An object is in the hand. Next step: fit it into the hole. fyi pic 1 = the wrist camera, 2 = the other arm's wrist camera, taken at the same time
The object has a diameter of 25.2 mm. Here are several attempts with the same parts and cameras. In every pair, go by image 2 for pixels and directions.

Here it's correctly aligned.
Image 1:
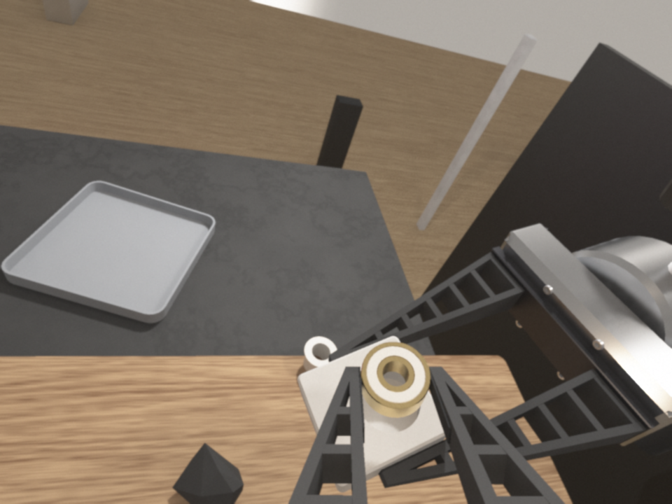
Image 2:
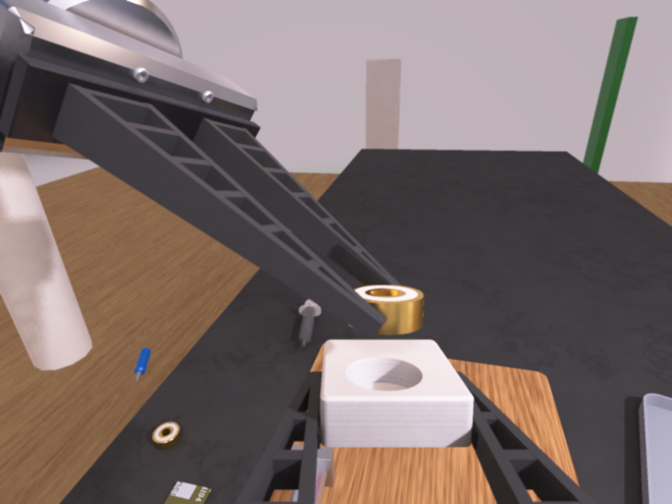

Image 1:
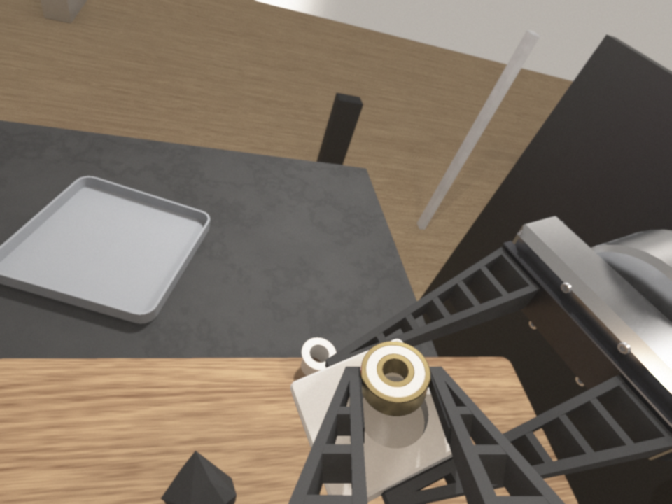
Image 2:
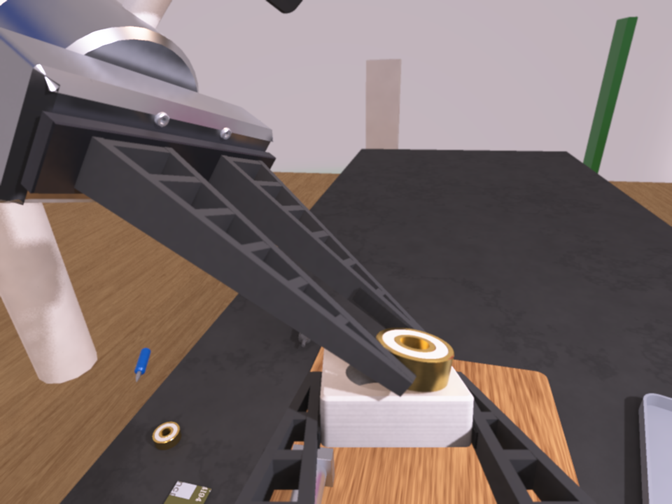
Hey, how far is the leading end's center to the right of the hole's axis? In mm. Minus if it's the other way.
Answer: 8.5

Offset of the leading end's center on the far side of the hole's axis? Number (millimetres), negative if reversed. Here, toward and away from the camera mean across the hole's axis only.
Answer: -2.9

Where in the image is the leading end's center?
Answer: [409, 371]

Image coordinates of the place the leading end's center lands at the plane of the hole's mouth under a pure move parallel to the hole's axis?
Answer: [409, 378]

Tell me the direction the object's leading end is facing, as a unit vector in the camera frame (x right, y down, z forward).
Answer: [-0.14, 0.97, 0.19]

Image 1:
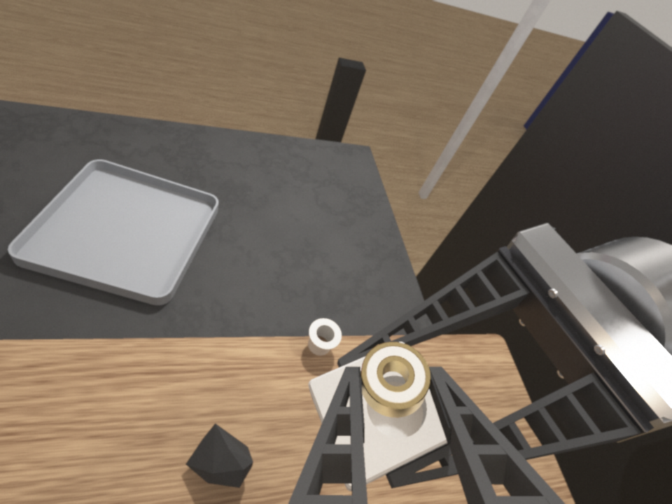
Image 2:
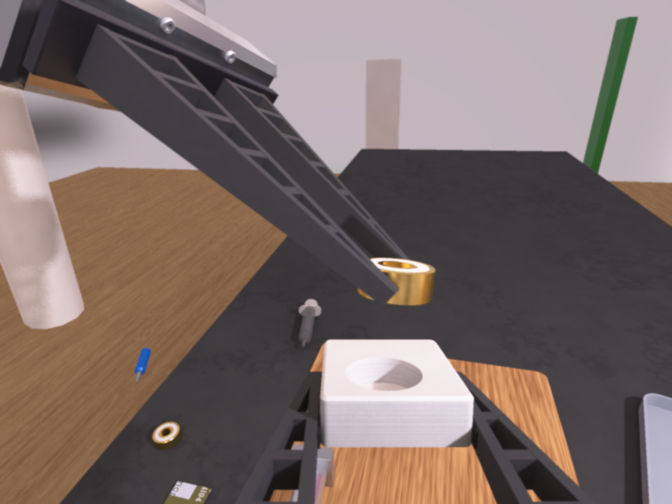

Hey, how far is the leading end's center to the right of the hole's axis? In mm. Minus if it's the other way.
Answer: 3.0

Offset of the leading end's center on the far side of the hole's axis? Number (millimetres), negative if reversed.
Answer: 3.4

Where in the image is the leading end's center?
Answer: [394, 293]

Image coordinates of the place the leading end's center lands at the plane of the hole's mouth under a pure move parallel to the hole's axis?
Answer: [392, 368]

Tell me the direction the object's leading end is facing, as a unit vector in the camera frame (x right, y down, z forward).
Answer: [-0.08, 0.98, 0.17]

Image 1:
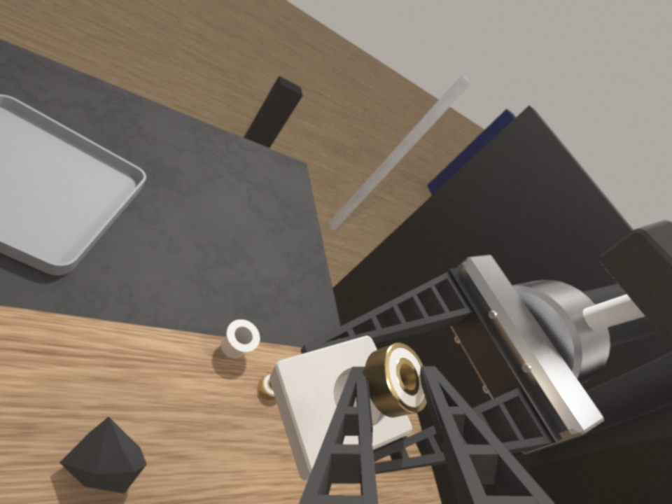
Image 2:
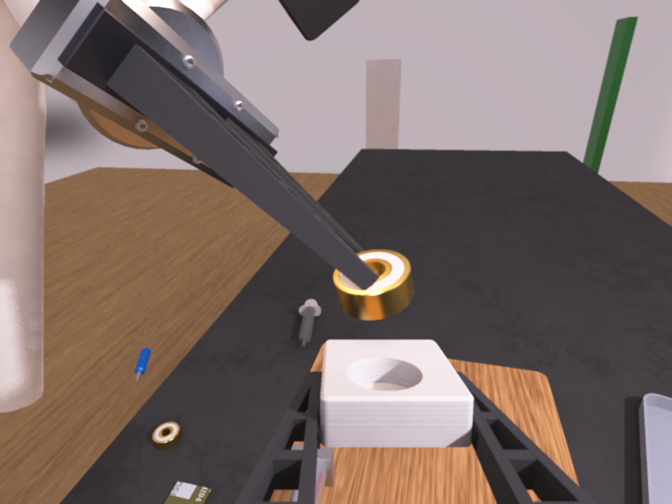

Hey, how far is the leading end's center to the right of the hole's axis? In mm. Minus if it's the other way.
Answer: -3.2

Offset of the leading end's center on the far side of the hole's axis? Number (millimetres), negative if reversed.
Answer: 0.9

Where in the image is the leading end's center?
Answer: [375, 294]

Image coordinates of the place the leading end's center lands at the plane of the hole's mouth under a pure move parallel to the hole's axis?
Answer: [374, 371]

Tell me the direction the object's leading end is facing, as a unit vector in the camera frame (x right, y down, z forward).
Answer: [0.20, 0.84, 0.51]

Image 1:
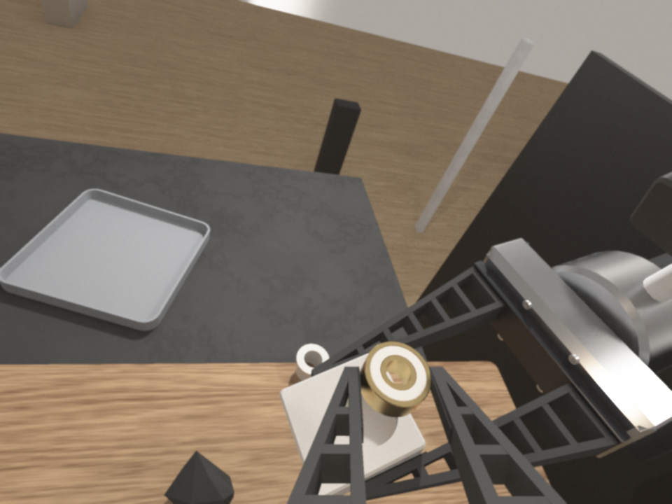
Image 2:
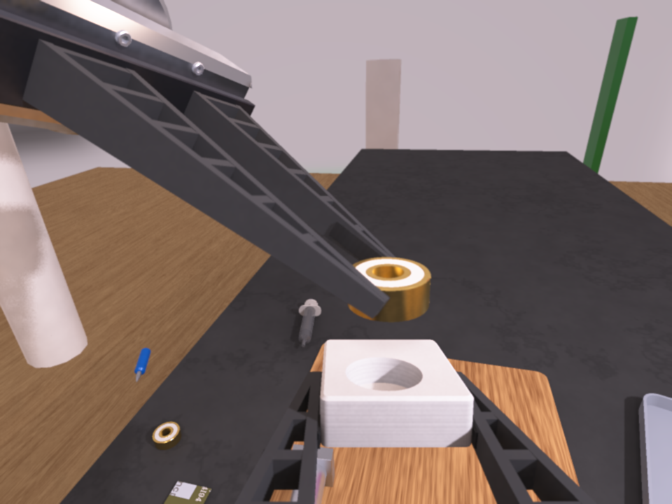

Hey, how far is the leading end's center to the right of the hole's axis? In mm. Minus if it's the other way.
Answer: 0.9

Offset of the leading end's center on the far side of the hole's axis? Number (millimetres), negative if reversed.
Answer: -8.3

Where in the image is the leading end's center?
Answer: [387, 301]

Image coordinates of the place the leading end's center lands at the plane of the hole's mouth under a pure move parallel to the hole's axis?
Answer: [386, 384]

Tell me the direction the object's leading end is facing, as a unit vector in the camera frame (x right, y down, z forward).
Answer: [0.03, 0.94, 0.34]

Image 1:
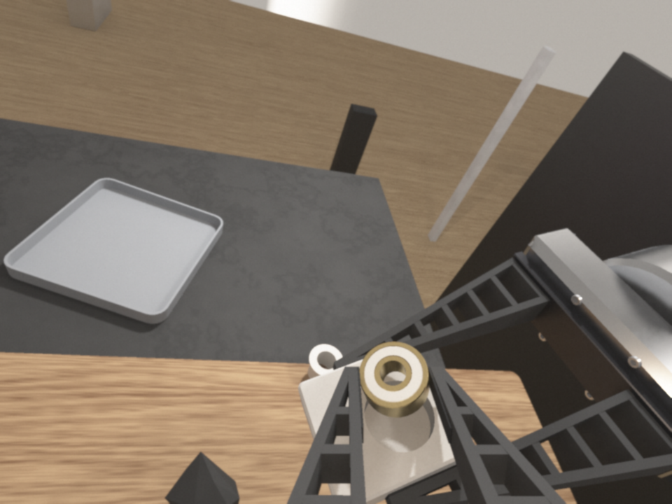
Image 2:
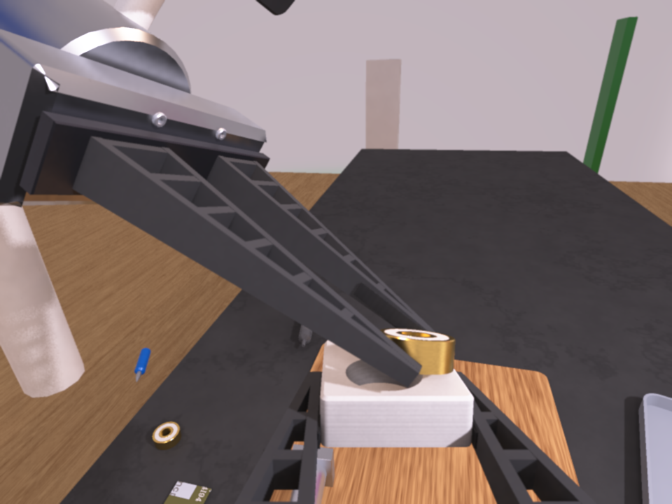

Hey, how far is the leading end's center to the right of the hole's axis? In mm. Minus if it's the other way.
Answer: 10.0

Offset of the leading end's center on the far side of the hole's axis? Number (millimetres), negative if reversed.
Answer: -1.3

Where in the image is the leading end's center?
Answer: [414, 364]

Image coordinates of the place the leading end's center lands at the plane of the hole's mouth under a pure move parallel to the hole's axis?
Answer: [413, 376]

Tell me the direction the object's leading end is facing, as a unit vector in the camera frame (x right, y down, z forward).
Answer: [-0.08, 1.00, -0.05]
